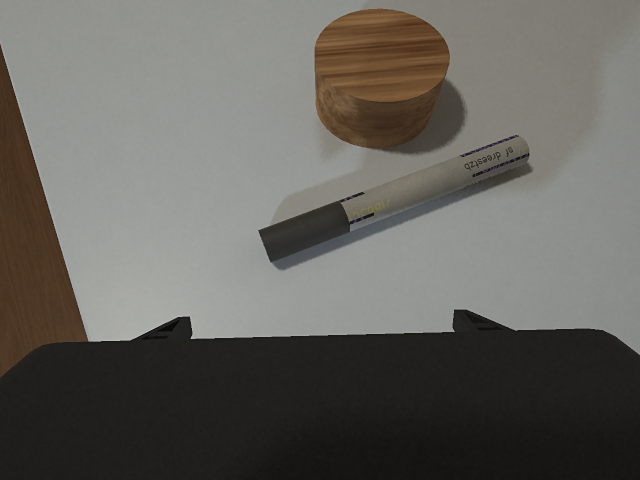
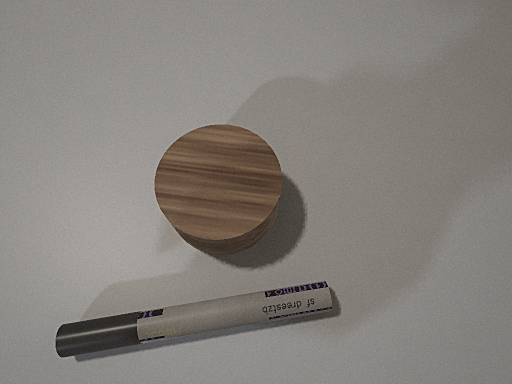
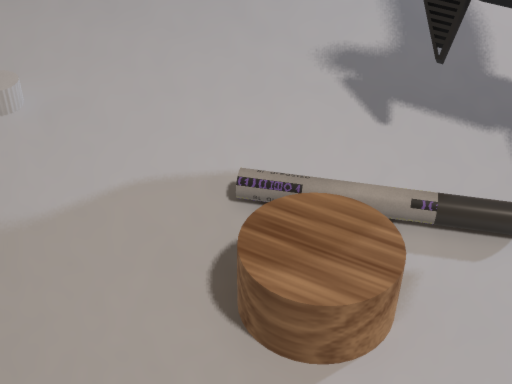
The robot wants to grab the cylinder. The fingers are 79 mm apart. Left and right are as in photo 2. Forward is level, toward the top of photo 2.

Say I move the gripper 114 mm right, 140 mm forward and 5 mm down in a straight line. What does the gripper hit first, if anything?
Nothing
